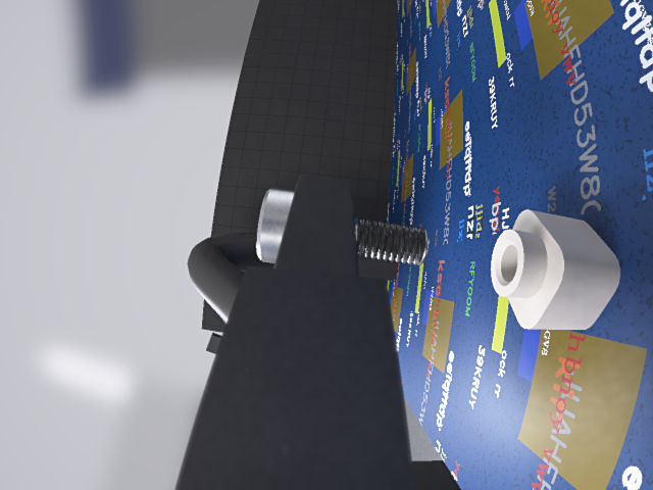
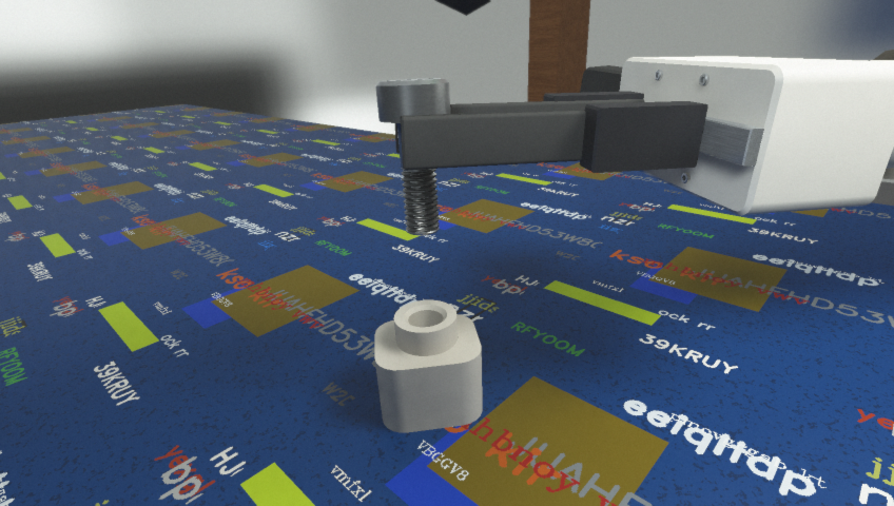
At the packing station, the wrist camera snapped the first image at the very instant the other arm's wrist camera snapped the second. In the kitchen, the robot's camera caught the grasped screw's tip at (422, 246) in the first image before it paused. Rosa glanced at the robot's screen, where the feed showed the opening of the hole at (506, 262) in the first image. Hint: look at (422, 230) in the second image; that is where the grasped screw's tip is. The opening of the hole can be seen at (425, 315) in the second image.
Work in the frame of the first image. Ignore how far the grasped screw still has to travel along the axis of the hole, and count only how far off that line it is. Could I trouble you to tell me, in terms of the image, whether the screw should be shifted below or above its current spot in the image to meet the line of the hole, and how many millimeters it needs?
Below, 2.7 mm
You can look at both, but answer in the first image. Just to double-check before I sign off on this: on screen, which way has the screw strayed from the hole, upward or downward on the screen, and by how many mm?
Upward, 2.7 mm
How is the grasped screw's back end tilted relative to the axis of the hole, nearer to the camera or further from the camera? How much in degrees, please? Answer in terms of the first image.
Nearer, 2°
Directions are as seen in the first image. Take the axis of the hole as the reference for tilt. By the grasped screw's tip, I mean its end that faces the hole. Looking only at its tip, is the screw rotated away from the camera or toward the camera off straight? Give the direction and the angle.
Away from the camera, 2°
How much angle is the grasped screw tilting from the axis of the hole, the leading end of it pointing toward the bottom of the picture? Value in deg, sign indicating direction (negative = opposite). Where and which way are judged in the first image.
+2
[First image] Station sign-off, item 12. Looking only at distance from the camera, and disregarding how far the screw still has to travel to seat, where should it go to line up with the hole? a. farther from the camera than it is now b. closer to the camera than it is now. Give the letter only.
a
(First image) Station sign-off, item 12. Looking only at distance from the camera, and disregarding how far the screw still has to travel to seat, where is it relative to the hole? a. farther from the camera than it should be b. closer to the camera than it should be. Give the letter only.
b
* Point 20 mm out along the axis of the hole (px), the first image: (467, 258)
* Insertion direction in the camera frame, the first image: [0.99, 0.11, -0.02]
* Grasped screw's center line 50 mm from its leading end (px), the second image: (415, 118)
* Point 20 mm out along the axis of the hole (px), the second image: (422, 278)
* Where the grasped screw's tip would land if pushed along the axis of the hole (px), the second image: (428, 310)
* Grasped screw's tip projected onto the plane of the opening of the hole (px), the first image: (511, 257)
